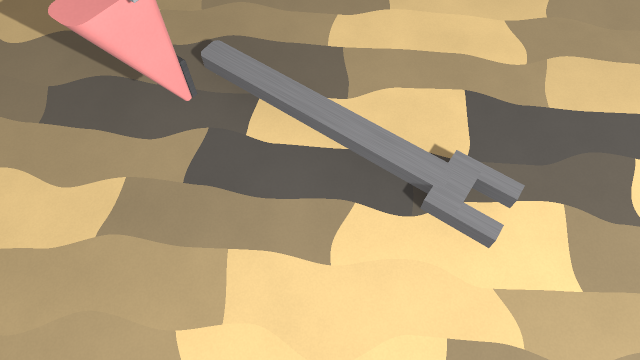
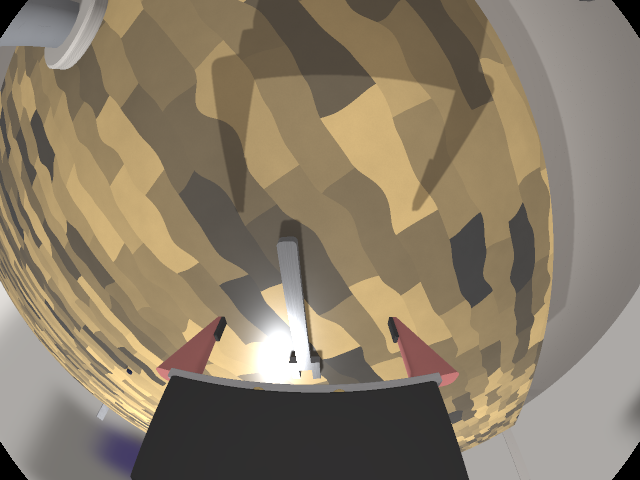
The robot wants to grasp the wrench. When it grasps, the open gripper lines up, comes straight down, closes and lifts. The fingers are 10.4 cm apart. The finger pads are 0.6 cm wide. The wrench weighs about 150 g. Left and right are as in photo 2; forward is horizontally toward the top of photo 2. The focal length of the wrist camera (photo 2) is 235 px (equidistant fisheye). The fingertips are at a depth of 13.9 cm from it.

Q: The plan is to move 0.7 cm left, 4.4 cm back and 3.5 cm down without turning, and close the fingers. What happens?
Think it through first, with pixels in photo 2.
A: Open fingertips: [242, 328] and [362, 329]
Their height above the table: 0.4 cm
Way in: clear.
The fingers overlap it by 0.4 cm from their tips.
Width at the pads: 1.2 cm
Once gripped, the pads press on it head-on.
Weight: about 150 g
Center of mass: [299, 331], 0.1 cm horizontally from the middle of where it's gripped
The pads can hold that.
Answer: It's held firmly, and lifts cleanly.

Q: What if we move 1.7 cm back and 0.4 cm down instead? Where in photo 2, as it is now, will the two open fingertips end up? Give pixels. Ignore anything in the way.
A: [233, 333] and [382, 333]

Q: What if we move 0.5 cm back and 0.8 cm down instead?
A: [231, 317] and [384, 317]

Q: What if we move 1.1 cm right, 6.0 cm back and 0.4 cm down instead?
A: [258, 369] and [386, 367]

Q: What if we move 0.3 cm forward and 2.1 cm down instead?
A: [233, 297] and [382, 296]

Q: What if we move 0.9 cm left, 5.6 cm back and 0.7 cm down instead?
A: [235, 360] and [362, 363]

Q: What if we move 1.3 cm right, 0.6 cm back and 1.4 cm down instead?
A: [250, 313] and [398, 311]
